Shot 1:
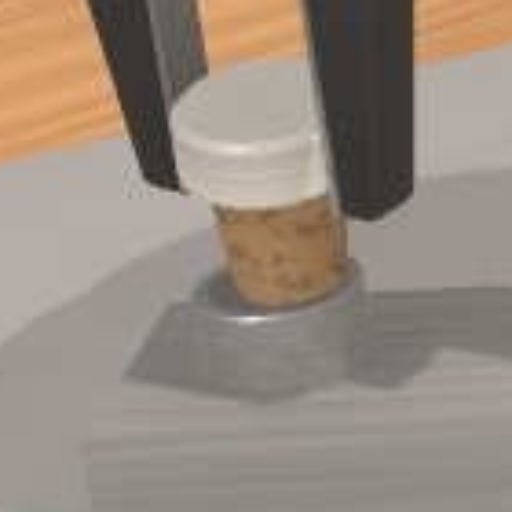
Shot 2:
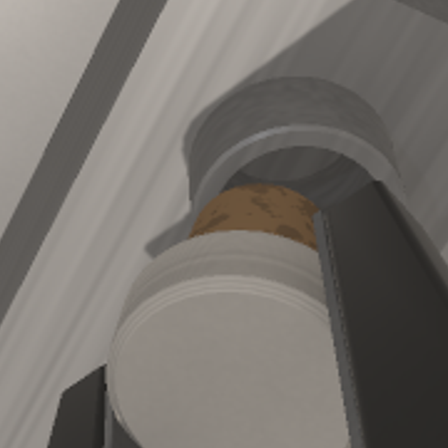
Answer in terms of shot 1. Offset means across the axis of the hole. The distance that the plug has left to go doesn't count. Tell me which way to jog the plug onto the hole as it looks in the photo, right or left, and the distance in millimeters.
Left, 1.9 millimeters

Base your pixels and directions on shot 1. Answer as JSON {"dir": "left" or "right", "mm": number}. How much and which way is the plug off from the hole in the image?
{"dir": "right", "mm": 1.9}

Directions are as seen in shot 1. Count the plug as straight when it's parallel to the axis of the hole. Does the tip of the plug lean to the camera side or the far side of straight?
It leans to the far side, by 9°.

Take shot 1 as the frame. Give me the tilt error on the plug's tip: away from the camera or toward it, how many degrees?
Away from the camera, 9°

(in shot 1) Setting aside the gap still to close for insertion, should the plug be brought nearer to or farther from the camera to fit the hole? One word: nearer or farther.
farther

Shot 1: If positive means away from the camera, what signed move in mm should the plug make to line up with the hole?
+3.3 mm
